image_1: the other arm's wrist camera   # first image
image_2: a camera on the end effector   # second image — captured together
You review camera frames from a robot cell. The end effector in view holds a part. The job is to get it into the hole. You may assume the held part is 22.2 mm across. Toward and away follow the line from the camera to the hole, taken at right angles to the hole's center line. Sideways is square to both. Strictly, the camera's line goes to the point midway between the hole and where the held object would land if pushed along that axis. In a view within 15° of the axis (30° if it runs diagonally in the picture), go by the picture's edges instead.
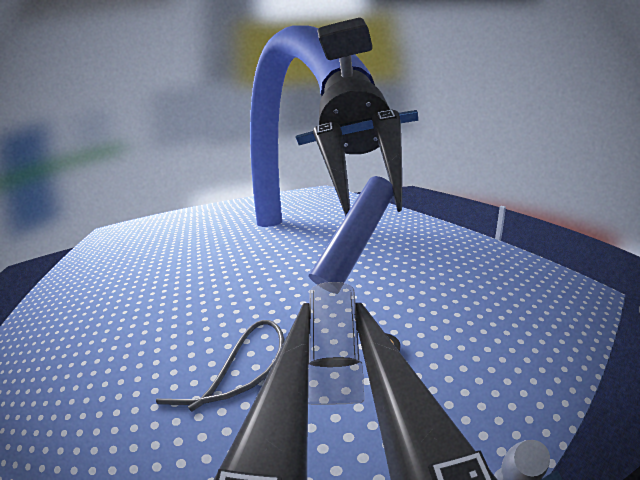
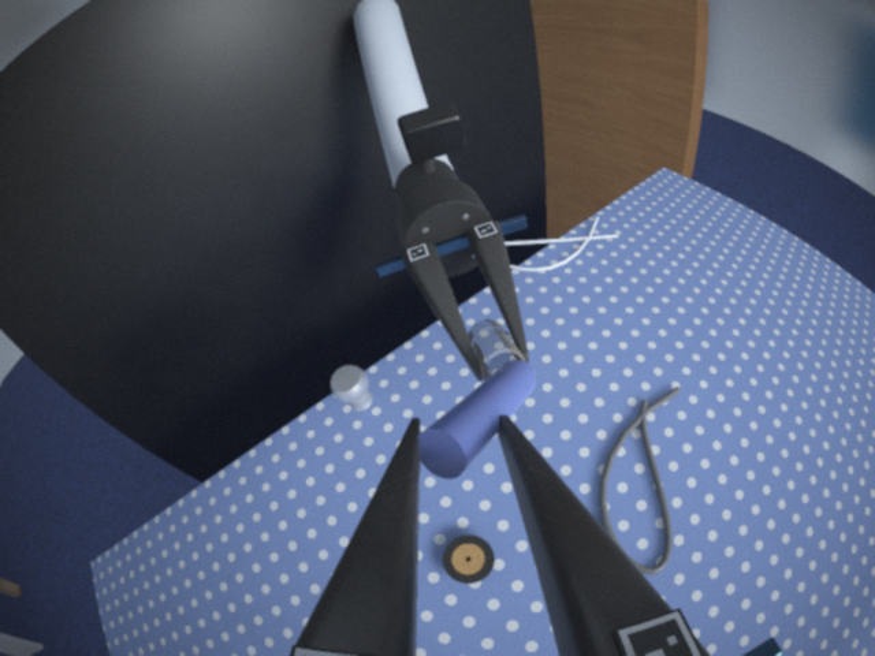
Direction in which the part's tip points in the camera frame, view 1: [-0.52, 0.78, -0.35]

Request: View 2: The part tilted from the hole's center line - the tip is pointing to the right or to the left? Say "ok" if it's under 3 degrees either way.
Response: Right
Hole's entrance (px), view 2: [505, 370]
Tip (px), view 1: [323, 284]
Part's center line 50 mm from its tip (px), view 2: [481, 414]

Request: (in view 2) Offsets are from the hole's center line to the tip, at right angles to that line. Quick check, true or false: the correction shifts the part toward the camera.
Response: True
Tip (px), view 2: [517, 378]
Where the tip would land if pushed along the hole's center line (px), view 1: [323, 294]
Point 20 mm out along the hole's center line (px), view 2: [513, 384]
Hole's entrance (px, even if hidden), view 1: [332, 291]
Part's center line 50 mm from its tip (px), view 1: [359, 223]
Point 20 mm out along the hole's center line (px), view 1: [330, 263]
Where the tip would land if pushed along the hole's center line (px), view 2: [514, 373]

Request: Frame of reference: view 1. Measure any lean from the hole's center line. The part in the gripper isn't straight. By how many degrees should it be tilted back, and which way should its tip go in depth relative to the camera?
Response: 9.9°, tip toward the camera
